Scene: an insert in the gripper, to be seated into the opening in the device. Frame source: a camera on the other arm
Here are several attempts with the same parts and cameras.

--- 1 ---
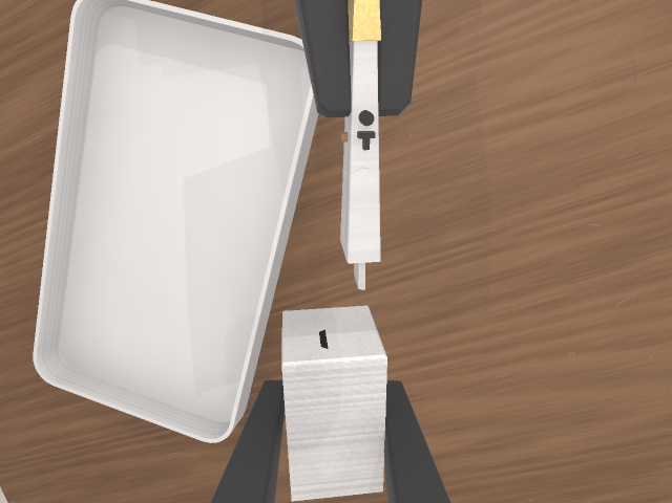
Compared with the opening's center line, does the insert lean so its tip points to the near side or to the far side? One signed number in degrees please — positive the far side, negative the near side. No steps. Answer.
3
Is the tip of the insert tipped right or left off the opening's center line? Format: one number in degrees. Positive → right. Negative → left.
0
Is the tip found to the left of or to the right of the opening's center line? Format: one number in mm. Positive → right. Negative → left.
9
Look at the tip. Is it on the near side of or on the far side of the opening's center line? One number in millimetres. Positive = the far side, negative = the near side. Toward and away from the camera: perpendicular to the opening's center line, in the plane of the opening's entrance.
1
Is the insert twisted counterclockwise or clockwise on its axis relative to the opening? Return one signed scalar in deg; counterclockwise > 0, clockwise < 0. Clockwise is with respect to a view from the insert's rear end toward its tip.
0
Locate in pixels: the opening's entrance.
(323, 339)

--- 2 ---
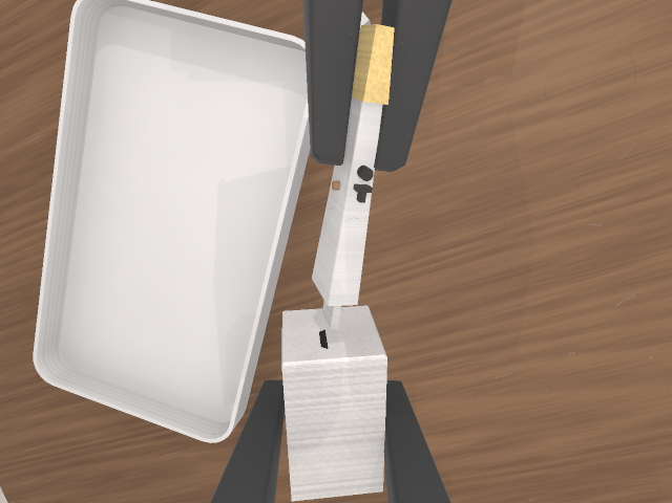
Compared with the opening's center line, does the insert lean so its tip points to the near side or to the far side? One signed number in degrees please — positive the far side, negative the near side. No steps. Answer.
2
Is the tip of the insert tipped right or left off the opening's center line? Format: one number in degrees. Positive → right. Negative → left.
-9
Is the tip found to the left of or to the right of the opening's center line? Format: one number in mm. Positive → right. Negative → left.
2
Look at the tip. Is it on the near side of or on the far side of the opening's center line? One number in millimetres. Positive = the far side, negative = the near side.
0
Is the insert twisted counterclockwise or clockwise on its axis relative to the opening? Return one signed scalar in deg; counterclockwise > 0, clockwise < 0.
13
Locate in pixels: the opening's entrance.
(323, 339)

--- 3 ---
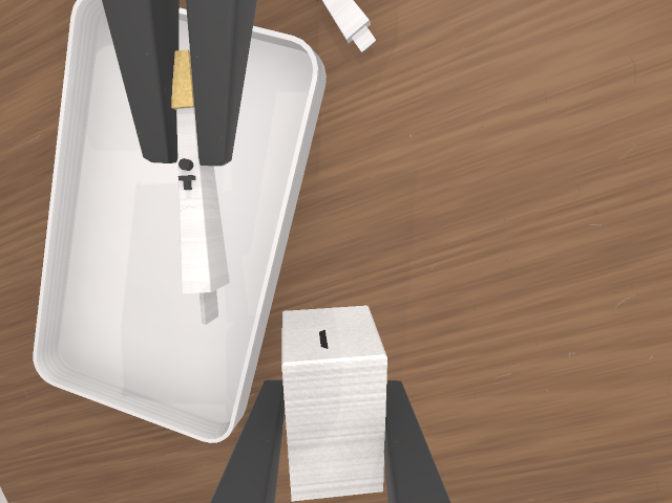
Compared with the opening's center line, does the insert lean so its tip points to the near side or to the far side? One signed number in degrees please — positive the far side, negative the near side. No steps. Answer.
-16
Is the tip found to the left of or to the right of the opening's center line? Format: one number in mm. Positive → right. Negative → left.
-29
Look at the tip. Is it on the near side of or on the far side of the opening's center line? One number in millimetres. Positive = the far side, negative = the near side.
9
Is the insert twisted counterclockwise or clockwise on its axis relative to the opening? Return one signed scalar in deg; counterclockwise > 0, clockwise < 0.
-11
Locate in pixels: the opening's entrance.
(323, 339)

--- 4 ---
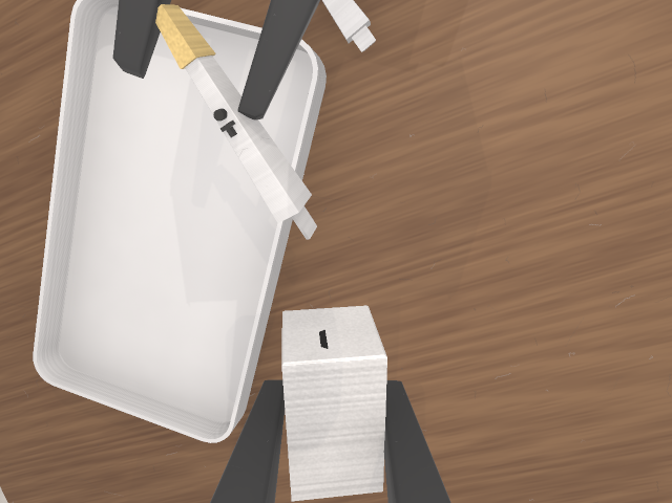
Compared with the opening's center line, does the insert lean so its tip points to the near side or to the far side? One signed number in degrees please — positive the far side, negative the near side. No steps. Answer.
-2
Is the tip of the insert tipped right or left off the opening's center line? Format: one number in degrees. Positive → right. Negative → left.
30
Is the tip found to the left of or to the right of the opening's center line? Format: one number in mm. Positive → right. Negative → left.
-2
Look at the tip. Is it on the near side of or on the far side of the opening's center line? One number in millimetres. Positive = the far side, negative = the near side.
24
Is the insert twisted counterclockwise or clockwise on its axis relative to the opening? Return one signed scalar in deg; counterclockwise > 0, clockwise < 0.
-20
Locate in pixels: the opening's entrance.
(323, 339)

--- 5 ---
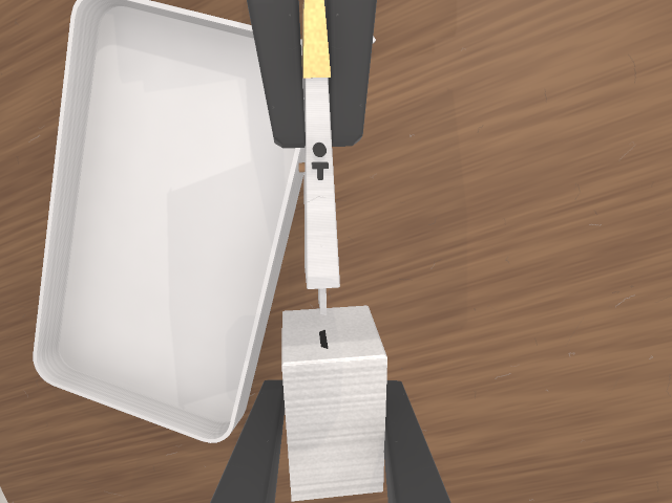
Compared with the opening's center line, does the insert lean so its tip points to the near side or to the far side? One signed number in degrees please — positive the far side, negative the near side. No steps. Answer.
0
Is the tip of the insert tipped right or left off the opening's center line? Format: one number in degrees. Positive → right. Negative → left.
0
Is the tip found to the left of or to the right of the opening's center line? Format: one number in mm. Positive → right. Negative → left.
0
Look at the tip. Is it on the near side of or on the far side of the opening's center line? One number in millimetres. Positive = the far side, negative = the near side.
0
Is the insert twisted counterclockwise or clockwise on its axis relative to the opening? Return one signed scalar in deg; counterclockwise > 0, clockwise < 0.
0
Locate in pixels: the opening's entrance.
(323, 339)

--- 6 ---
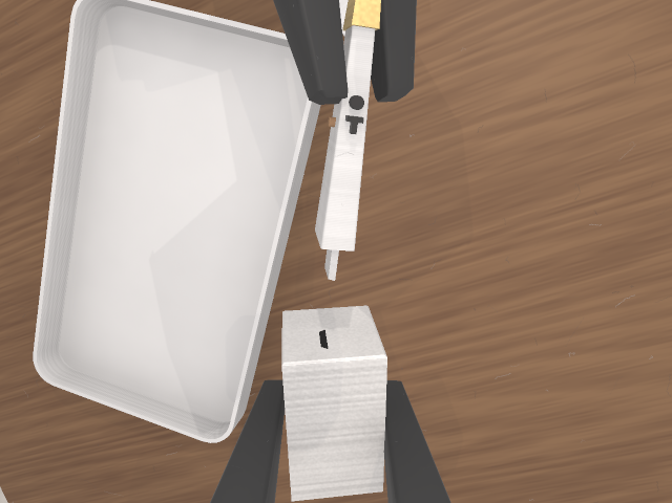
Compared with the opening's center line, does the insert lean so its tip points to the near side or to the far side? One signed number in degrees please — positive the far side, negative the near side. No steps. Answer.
-1
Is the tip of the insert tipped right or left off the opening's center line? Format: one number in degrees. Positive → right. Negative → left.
-8
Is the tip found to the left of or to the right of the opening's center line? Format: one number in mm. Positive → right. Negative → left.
2
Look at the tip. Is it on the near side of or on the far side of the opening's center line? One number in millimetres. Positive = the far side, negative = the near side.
0
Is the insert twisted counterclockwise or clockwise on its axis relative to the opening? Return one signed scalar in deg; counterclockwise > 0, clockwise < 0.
2
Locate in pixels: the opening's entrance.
(323, 339)

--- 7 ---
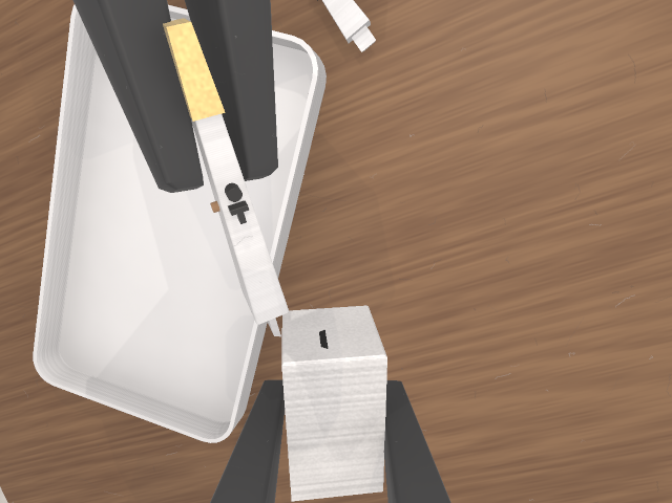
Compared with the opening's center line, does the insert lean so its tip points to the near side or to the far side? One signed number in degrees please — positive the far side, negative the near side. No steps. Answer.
14
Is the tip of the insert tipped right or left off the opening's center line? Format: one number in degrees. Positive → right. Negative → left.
9
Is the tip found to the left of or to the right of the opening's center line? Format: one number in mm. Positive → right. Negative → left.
-13
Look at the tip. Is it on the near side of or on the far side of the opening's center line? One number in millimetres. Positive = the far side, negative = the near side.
-3
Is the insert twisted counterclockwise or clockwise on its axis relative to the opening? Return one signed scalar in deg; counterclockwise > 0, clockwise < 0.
17
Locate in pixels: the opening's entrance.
(323, 339)

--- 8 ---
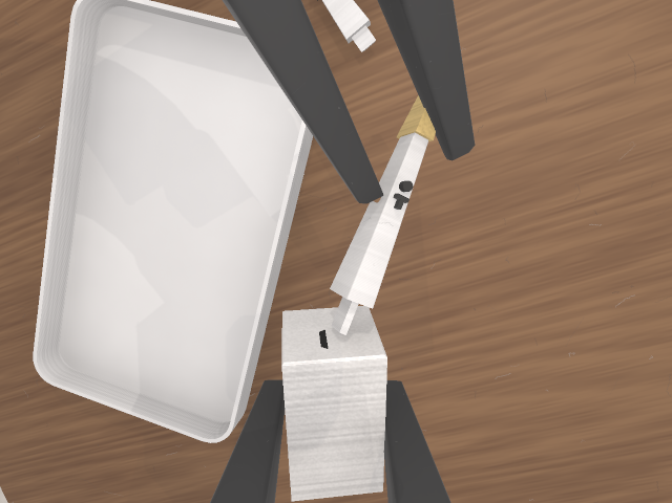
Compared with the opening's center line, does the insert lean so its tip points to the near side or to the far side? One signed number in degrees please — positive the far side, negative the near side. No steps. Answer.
-23
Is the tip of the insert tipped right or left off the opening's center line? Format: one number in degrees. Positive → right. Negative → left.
-23
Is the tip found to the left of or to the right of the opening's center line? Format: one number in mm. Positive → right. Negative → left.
4
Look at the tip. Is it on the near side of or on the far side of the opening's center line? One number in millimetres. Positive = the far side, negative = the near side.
1
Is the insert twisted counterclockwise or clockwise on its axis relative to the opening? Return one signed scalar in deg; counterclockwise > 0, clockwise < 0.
9
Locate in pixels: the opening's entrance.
(323, 339)
